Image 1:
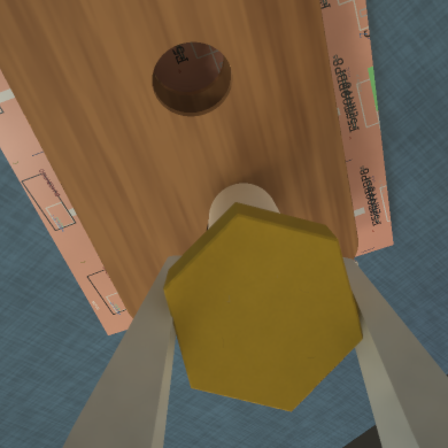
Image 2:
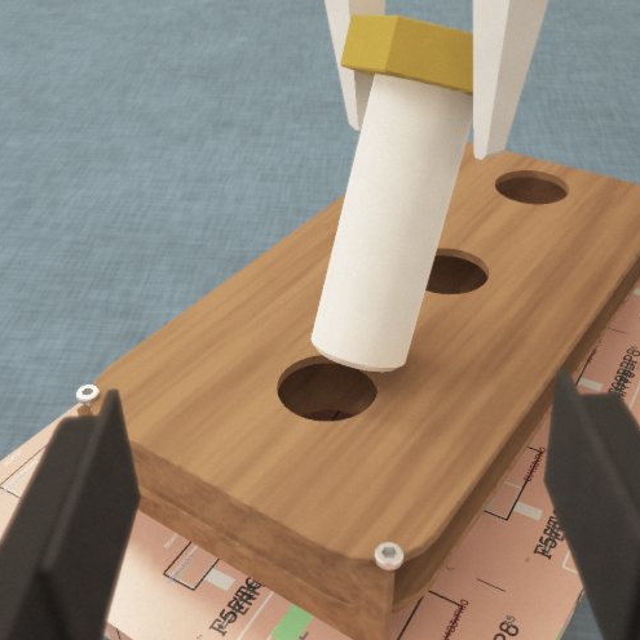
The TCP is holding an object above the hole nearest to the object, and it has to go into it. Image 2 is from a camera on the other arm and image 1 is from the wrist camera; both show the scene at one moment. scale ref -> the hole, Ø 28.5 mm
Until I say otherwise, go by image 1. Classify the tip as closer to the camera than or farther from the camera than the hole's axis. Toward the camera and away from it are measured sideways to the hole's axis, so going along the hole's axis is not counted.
Closer
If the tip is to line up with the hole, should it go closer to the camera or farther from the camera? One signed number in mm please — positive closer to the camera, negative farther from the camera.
-10.6
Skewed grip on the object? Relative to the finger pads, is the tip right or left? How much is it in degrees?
1° left
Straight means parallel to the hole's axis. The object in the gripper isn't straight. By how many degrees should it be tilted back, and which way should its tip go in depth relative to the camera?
26°, tip toward the camera
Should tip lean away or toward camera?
toward
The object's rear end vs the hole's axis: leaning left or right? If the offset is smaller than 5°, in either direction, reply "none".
none
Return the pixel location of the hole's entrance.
[239, 228]
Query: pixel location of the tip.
[243, 216]
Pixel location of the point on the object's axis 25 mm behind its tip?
[246, 233]
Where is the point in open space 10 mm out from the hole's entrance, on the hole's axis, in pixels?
[244, 245]
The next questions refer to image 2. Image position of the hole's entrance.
[327, 386]
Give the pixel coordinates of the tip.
[356, 356]
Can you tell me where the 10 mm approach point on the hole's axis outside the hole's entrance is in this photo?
[327, 359]
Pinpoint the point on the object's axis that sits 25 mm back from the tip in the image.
[378, 272]
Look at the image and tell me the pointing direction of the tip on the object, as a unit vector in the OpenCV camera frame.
[-0.22, 0.93, 0.28]
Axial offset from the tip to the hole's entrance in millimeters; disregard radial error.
5.2 mm
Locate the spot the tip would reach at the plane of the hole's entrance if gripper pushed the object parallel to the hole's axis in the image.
[356, 370]
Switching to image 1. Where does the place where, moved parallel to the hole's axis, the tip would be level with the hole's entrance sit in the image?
[240, 208]
